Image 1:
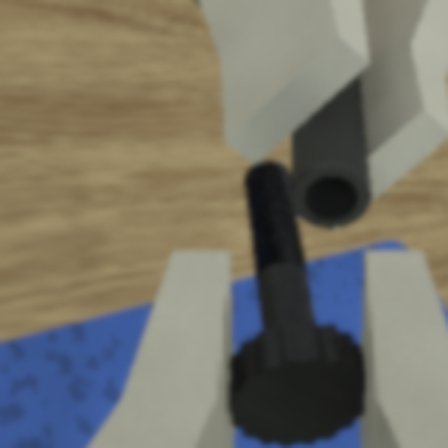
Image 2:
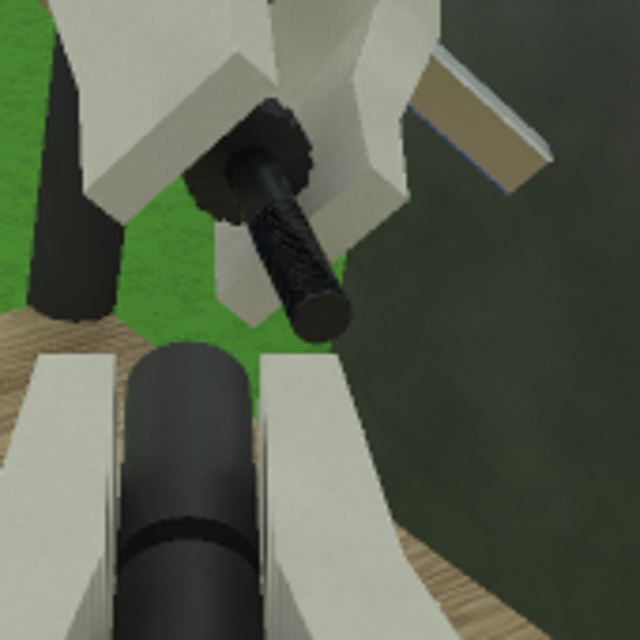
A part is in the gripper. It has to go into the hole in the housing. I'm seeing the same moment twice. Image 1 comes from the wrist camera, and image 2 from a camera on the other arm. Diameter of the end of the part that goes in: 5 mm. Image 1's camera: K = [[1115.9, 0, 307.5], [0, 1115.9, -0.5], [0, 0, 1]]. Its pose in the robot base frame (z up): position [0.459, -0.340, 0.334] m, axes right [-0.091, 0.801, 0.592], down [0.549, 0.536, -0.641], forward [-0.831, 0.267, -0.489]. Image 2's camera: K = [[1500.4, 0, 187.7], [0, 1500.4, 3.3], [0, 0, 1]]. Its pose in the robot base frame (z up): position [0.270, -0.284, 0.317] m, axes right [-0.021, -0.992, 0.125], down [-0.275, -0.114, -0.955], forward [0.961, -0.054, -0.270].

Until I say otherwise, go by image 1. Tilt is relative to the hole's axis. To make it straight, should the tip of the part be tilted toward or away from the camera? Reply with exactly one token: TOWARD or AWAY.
AWAY
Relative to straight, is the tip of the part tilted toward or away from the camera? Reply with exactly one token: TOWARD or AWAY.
TOWARD
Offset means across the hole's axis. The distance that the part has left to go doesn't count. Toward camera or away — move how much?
7.8 mm away from the camera.
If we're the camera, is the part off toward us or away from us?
toward us
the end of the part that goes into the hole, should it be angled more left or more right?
right
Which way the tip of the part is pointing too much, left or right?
It points too much to the left.
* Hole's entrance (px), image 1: [331, 198]
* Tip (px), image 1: [267, 176]
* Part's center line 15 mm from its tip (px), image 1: [283, 291]
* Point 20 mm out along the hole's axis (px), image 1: [336, 323]
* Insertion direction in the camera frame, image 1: [-0.01, -0.44, 0.90]
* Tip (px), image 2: [322, 318]
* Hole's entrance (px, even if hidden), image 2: [188, 388]
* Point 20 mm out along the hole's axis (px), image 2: [188, 232]
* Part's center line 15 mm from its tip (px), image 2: [273, 217]
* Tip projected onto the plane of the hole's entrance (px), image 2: [330, 378]
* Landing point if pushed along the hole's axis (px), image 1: [268, 139]
